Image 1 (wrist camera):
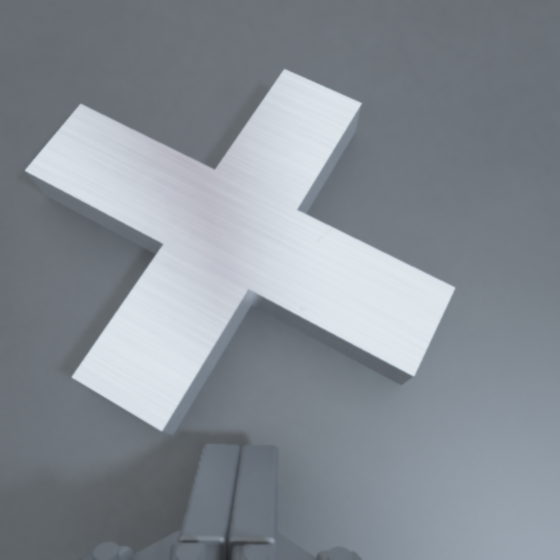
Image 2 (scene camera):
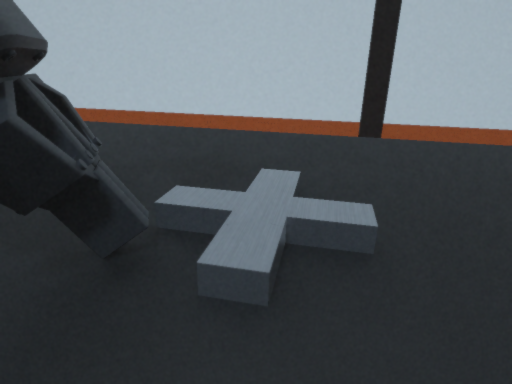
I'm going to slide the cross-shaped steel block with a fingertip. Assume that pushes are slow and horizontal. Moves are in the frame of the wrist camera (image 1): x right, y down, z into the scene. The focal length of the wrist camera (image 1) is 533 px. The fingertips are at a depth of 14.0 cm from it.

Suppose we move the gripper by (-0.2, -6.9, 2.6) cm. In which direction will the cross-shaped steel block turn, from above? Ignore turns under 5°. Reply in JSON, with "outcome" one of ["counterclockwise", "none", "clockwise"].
{"outcome": "none"}
